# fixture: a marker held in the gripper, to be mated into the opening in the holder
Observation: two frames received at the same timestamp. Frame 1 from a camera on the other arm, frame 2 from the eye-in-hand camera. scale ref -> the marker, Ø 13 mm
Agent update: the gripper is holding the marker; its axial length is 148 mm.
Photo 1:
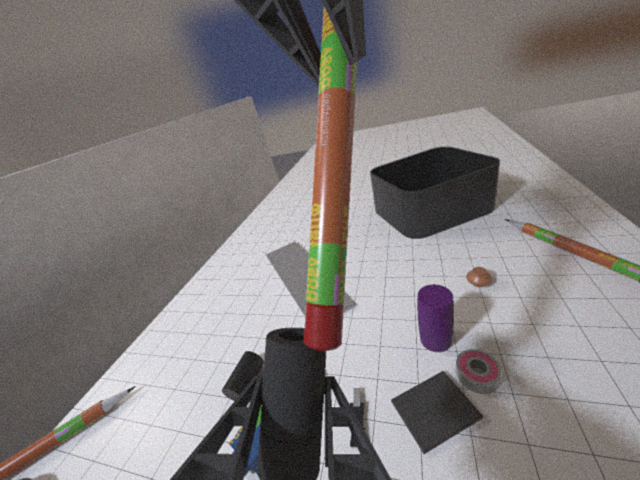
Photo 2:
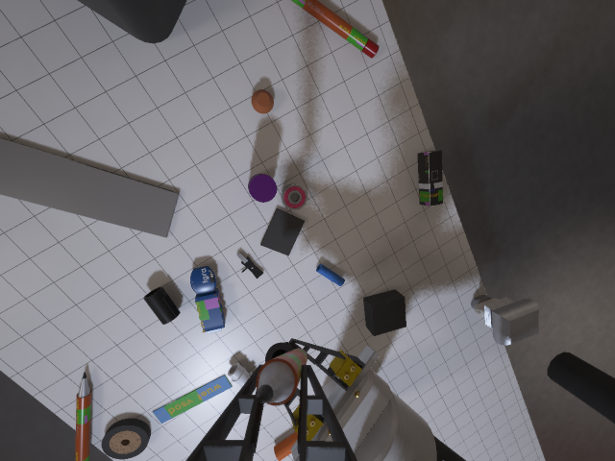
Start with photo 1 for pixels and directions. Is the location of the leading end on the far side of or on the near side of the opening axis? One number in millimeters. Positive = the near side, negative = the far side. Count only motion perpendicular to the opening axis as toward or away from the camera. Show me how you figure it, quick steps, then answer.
Leading end at (322, 345), opening at (297, 335)
Gap along the axis ≈ 0.2 mm
Pushed straight in, it lands at (322, 345)
Its miss has a component of 8.8 px to the near side
Scale that way ≈ 0.88 px/mm
Offset = 8.8 / 0.88 = 10.0 mm
So: 10.0
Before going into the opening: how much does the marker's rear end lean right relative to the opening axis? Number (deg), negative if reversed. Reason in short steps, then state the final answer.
Leading end at (322, 345)
50 mm back along its center line: (331, 199)
If it were straight, that would be at (331, 199)
The difference has a component of 0.0 px left
At about 2.87 px/mm, that's 0.0 / 2.87 = 0.0 mm
Its rear end leans asin(0.0 / 50) = 0° that way
So: 0
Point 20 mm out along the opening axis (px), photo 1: (300, 282)
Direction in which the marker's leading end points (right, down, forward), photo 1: [-0.06, 1.00, -0.04]
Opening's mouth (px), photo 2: (280, 359)
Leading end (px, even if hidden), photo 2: (298, 357)
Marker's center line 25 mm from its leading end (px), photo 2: (296, 360)
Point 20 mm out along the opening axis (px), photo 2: (276, 361)
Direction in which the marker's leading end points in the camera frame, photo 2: [0.03, 0.38, 0.93]
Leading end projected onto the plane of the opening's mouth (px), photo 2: (299, 357)
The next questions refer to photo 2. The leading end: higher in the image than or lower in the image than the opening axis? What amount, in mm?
1.1 mm higher
